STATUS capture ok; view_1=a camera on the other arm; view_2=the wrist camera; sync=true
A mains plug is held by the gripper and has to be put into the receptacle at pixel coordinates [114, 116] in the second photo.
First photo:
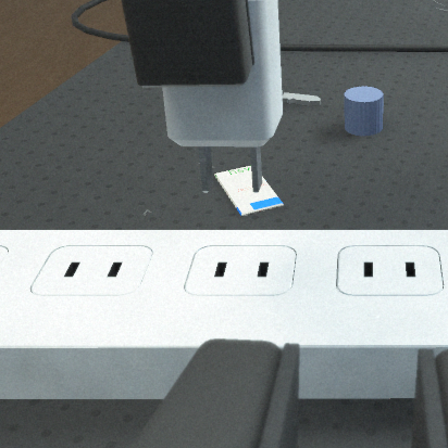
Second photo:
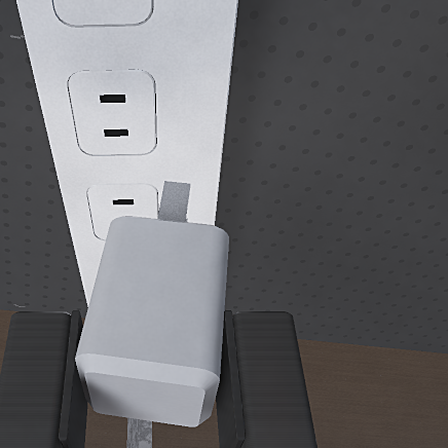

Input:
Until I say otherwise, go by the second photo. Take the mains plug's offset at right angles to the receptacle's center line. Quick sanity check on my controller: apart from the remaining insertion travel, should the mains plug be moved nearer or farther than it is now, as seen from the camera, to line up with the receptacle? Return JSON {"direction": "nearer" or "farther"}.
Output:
{"direction": "farther"}

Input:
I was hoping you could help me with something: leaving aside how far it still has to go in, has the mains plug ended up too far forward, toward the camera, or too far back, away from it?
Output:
forward

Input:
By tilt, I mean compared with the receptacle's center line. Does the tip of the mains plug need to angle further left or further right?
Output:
Further left

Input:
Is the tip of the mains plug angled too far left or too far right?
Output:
Too far right

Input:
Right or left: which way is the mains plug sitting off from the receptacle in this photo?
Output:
right

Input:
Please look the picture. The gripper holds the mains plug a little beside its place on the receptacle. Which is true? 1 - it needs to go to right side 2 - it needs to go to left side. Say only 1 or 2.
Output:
2

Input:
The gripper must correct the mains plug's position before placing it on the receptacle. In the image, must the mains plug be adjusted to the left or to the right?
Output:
To the left
